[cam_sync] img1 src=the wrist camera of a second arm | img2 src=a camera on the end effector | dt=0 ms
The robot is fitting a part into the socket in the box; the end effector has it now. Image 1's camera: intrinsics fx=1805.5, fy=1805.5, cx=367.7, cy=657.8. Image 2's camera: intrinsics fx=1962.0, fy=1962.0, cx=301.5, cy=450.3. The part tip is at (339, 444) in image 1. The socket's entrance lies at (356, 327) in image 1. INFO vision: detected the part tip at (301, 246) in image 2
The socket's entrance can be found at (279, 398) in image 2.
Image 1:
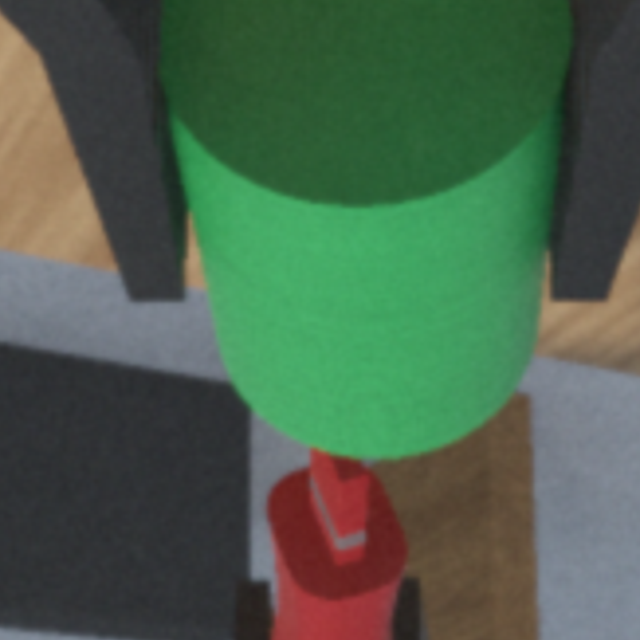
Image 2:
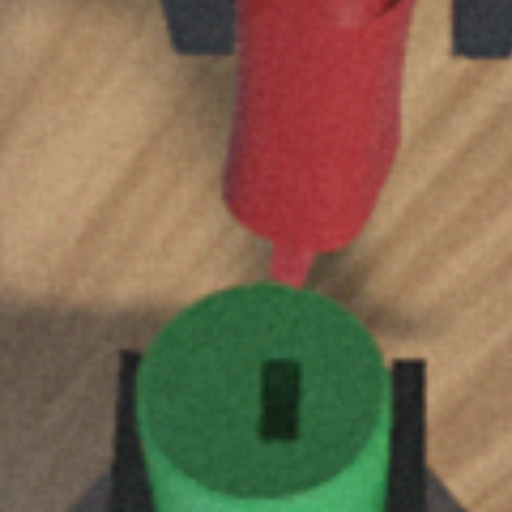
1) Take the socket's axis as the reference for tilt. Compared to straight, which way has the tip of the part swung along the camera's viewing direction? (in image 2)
Away from the camera

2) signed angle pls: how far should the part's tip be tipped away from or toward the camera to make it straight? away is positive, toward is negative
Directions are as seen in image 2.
-5°
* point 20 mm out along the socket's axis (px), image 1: (364, 434)

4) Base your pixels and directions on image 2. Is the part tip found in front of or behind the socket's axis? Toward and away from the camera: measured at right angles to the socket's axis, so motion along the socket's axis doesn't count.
behind

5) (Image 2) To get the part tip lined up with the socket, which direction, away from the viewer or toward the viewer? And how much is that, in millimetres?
2.4 mm toward
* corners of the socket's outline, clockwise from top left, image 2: (261, 357), (300, 358), (298, 440), (258, 440)
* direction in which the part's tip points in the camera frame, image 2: [-0.05, 0.34, 0.94]
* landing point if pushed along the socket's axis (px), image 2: (305, 377)
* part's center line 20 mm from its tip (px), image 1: (336, 541)
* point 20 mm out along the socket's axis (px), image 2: (274, 306)
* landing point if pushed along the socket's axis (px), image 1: (325, 301)

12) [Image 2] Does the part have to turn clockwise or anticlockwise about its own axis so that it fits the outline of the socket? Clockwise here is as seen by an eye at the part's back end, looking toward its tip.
anticlockwise

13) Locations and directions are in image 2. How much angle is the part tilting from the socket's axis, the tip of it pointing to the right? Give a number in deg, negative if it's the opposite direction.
-3

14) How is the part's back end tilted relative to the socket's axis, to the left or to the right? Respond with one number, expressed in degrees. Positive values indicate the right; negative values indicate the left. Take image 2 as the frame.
3
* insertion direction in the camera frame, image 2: [0.02, 0.42, 0.91]
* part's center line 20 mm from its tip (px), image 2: (312, 144)

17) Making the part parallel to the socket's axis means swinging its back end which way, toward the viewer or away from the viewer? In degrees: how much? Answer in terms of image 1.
5° away

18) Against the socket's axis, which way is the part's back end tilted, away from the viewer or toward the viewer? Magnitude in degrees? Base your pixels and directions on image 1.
5° toward

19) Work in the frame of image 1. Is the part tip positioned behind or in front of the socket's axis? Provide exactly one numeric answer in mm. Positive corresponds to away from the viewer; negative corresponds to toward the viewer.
2.8

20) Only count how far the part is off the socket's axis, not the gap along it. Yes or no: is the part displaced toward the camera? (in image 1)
No
